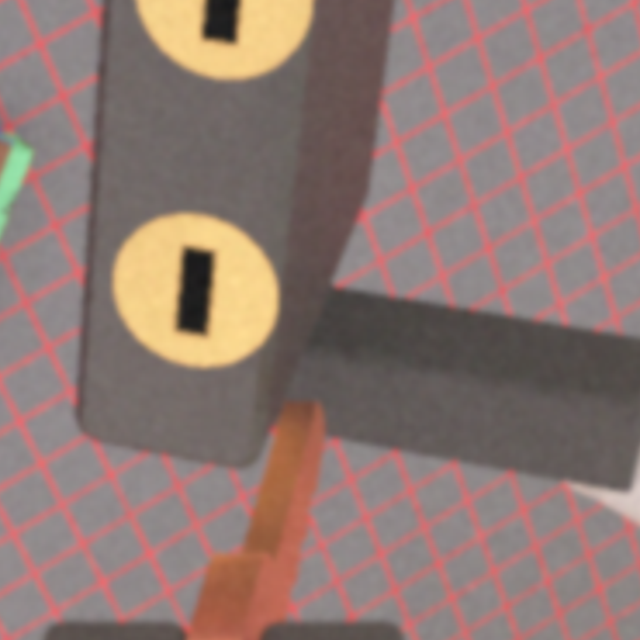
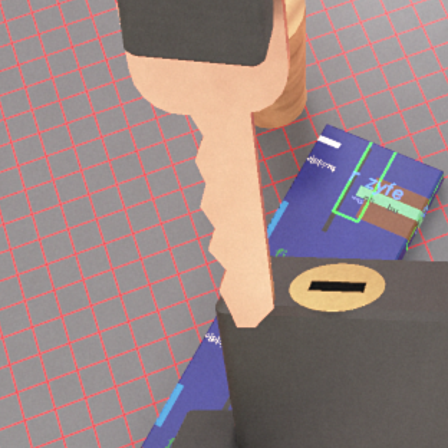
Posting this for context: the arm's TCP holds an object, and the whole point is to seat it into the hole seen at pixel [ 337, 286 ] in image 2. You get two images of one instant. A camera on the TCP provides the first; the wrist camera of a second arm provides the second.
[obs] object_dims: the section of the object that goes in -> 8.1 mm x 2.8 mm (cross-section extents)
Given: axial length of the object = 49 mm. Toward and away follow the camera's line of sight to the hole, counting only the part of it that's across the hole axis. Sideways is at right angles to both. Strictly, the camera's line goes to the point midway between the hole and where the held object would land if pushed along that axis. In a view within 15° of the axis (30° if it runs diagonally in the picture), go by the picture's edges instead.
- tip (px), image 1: (308, 426)
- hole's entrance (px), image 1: (195, 291)
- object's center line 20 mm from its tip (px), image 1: (275, 548)
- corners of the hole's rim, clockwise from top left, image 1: (181, 243), (217, 250), (208, 338), (173, 331)
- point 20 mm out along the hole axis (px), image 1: (135, 407)
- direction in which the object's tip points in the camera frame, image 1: [0.15, -0.51, 0.85]
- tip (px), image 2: (247, 321)
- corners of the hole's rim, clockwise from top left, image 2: (311, 280), (367, 282), (363, 292), (307, 290)
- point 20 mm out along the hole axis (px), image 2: (326, 158)
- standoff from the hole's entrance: 0.2 mm
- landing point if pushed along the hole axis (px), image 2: (247, 322)
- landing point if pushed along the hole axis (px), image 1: (308, 424)
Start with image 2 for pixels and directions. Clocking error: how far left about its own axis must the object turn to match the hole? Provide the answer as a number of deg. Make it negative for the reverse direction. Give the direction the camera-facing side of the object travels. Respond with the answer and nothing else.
+9
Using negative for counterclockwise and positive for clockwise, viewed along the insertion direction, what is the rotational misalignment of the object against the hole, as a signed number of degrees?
-9°
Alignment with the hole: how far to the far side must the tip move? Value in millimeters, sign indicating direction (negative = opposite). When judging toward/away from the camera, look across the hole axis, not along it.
+7.6
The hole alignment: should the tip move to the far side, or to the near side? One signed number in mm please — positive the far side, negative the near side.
+7.6
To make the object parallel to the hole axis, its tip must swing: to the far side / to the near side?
near side
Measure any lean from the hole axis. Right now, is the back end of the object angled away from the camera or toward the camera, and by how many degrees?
Toward the camera, 4 degrees
